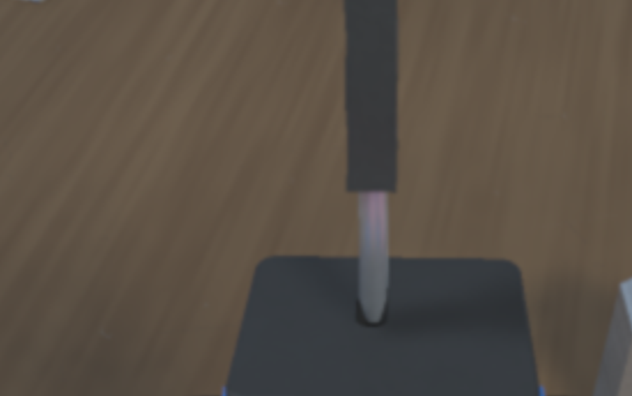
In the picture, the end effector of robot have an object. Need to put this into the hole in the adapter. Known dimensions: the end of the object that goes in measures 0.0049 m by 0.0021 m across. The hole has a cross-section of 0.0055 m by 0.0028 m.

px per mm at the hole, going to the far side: 6.0
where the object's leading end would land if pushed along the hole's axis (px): (373, 325)
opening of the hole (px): (372, 309)

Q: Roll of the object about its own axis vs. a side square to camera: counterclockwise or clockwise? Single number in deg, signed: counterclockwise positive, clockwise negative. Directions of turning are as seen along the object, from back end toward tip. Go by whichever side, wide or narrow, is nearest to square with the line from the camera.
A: -2

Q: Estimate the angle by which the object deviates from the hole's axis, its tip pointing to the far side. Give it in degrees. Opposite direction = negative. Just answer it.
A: 0
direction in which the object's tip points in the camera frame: [0.00, 0.84, 0.54]
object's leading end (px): (373, 314)
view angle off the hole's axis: 59 degrees

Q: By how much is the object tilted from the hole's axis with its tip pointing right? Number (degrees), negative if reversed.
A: 0
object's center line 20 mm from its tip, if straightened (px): (372, 86)

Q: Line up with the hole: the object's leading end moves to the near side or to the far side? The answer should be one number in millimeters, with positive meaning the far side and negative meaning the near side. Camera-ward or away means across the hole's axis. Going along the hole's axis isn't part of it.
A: +2.6

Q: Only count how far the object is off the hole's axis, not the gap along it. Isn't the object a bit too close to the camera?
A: Yes
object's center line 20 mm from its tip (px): (373, 86)
